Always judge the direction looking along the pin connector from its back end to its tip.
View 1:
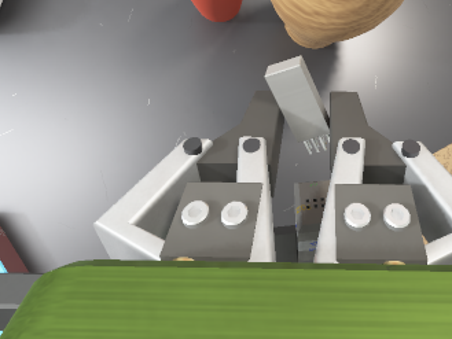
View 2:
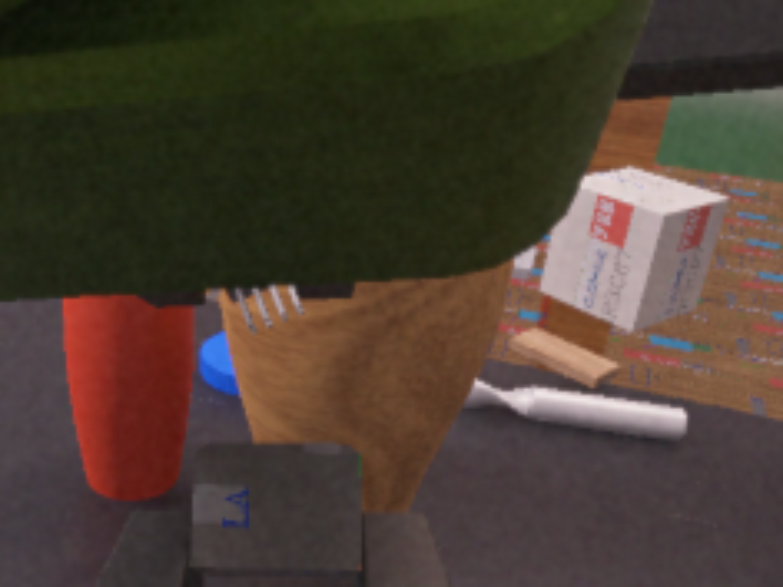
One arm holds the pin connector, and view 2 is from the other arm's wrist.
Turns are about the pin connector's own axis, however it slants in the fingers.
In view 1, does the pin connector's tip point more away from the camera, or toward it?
Away

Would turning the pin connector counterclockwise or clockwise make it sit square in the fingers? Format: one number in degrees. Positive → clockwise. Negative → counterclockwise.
-1
